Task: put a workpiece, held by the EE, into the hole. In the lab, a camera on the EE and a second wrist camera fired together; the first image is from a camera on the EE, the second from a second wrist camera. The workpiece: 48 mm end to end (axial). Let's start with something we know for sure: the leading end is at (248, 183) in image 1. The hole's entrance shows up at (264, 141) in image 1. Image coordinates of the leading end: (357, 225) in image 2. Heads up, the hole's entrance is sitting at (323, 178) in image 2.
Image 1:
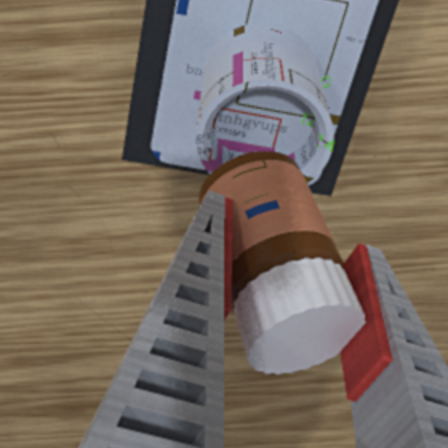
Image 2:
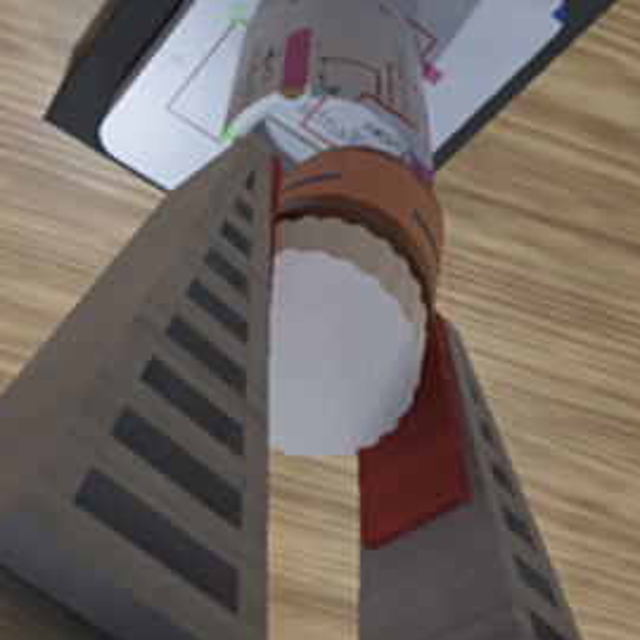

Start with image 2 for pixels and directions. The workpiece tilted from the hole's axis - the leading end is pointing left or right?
right

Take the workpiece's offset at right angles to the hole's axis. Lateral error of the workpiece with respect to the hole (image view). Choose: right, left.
Right

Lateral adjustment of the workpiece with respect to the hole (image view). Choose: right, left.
Left

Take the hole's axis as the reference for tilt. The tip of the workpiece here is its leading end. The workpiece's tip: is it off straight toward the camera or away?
Away, by 18.9°.

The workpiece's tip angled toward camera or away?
away

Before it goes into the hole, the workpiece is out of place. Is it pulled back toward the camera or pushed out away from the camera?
Pulled back

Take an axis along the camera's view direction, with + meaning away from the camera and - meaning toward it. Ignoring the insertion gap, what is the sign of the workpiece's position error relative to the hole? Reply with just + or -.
-

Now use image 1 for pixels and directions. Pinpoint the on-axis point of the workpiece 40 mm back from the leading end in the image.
(296, 310)

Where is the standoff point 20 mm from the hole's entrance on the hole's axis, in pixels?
(267, 180)

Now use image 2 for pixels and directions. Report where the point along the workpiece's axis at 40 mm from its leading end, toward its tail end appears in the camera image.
(316, 328)

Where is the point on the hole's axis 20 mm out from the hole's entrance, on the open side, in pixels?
(319, 248)

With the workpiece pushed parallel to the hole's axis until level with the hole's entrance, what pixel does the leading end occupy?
(357, 172)

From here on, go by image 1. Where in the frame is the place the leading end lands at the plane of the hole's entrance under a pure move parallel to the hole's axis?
(247, 153)
